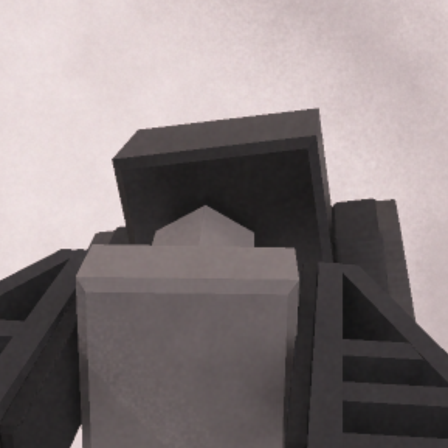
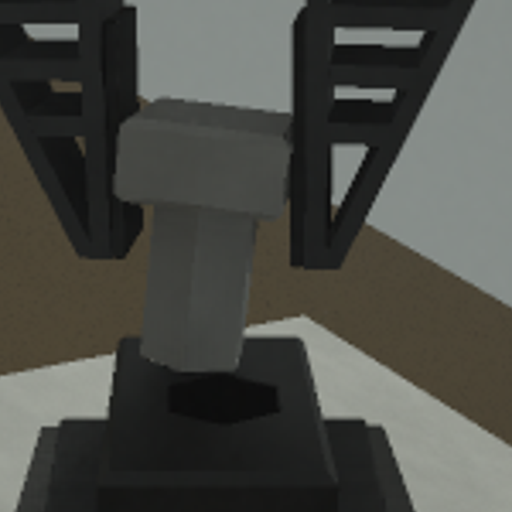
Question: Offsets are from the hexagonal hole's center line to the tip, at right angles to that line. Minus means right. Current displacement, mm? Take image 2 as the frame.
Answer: 4 mm

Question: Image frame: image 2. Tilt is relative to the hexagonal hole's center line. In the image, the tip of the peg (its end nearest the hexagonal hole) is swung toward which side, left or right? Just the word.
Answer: left

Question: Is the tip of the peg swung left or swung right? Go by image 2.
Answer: It's swung left.

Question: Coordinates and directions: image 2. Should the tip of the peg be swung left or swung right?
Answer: It should be swung right.

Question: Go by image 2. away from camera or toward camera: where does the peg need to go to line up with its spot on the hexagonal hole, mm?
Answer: toward camera, 9 mm

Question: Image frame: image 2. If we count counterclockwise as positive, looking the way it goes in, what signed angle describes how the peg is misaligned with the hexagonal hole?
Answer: -9.9°

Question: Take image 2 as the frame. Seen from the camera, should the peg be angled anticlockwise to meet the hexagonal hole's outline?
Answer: Yes

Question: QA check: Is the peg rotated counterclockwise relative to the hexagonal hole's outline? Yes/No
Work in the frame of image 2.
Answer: No
